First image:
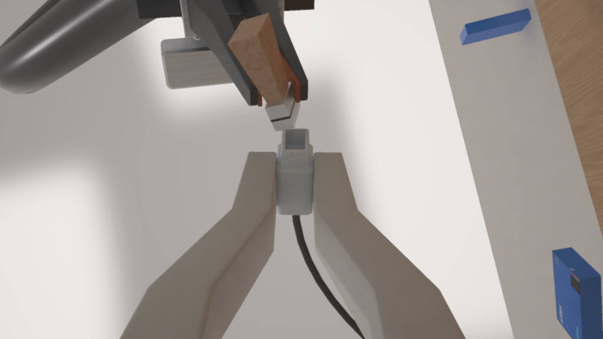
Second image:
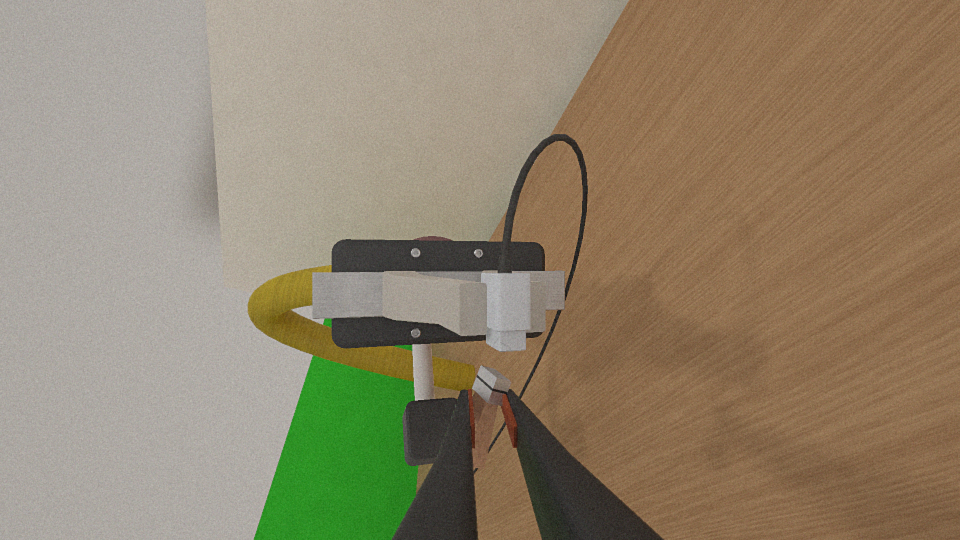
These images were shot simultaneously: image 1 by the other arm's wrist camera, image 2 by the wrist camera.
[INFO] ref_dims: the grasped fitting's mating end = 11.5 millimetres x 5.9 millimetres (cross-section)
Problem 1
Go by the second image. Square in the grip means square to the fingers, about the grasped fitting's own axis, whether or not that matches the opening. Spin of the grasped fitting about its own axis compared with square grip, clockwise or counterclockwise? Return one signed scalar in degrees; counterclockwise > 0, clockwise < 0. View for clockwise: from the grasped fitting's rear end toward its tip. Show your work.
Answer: Across its tip, its midline runs from [488, 371] to [502, 374]
Square in the fingers, that would run from [487, 370] to [503, 376]
So it's rolled about 25° clockwise
Answer: -25
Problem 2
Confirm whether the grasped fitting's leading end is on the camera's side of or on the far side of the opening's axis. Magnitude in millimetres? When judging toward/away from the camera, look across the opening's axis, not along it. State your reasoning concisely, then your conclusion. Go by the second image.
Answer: The second image: tip at [495, 373], opening at [505, 347]
The first image: tip at [288, 118], opening at [295, 139]
Let g be the gap along the axis, d the offset away from the second image's camera, and s the offset to the right in the second image
s ≈ -3.1 mm
In the second image it looks 8.5 mm out along the axis: 0.98 g - 0.2 d = 8.5
In the first image it looks -2.0 mm across the axis (right is positive): 0.34 d + 0.94 s = -2.0
Solving: g = 9.2 mm, d = 2.7 mm
Answer: Far side, 2.7 mm
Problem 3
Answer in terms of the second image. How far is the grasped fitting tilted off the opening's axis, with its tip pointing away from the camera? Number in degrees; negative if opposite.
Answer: 3
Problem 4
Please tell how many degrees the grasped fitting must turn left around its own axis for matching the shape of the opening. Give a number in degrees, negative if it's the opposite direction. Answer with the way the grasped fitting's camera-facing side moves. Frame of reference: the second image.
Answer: 10
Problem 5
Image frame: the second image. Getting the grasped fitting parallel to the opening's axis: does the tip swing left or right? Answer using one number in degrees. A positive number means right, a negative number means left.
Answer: -21
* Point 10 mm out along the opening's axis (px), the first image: [295, 110]
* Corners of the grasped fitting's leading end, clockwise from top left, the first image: [283, 109], [300, 106], [294, 127], [276, 131]
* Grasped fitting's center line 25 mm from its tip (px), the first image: [254, 41]
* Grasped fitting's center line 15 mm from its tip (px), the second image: [479, 415]
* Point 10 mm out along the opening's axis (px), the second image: [505, 377]
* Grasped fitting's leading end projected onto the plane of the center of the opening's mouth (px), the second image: [495, 345]
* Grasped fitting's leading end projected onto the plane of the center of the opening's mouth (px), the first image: [288, 145]
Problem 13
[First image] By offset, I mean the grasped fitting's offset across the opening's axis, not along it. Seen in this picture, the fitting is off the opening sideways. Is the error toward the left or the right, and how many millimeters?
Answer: Toward the left, 2.0 mm
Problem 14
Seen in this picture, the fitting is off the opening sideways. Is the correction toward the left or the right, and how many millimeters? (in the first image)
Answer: Toward the right, 2.0 mm
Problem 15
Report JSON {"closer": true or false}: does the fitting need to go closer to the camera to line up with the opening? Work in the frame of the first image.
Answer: {"closer": false}
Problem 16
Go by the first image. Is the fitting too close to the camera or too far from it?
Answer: Too close
